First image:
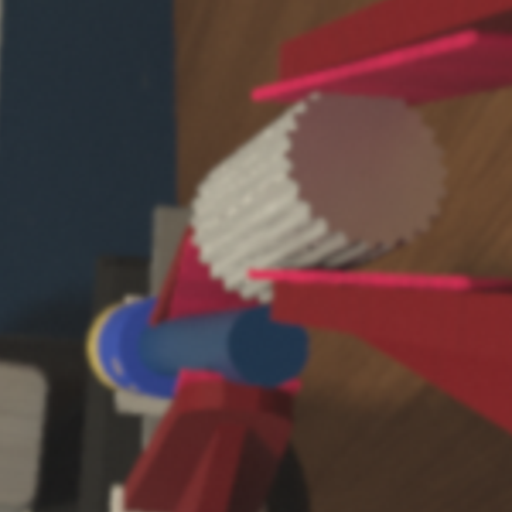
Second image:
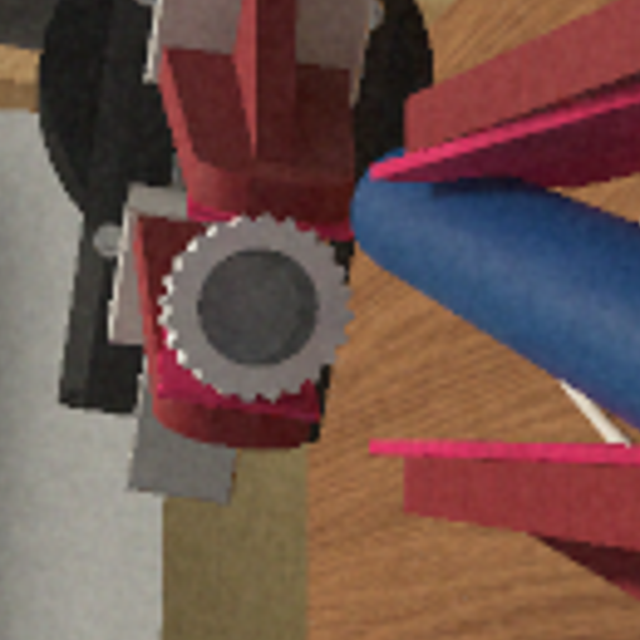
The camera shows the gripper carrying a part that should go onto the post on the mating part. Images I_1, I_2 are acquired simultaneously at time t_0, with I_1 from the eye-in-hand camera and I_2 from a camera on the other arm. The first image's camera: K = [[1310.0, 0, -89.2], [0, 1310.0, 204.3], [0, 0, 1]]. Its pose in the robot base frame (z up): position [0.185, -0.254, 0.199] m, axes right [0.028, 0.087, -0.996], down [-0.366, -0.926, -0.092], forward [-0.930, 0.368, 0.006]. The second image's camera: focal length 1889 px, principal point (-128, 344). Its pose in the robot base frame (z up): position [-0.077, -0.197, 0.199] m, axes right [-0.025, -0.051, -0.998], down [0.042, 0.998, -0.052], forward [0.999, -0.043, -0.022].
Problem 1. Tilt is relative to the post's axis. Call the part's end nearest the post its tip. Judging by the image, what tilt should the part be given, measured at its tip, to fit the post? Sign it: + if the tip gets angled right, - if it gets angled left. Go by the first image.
11°

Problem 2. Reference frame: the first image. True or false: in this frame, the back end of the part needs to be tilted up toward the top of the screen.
False

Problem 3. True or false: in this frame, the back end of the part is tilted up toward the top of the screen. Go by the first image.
True

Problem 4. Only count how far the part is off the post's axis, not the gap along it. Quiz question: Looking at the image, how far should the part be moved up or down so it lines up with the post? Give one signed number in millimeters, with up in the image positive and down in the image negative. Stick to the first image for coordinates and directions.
-11 mm

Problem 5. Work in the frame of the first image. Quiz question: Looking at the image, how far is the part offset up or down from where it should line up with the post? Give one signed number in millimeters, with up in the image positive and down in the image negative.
+11 mm
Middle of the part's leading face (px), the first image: (261, 229)
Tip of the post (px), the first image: (268, 345)
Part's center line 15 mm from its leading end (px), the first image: (336, 182)
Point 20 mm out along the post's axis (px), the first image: (323, 344)
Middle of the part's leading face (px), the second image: (258, 307)
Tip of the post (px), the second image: (417, 210)
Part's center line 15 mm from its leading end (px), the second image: (246, 308)
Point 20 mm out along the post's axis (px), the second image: (337, 170)
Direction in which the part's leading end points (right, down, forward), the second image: [-0.13, 0.02, -0.99]
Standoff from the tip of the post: 17 mm
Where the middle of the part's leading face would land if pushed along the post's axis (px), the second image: (315, 359)
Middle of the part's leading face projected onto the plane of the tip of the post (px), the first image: (221, 243)

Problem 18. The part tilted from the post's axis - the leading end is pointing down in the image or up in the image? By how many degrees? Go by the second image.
Up, 12°

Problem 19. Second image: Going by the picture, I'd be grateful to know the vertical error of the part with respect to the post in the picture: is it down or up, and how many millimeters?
Down, 10 mm

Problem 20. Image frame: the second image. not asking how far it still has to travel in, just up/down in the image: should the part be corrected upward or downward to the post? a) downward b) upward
b
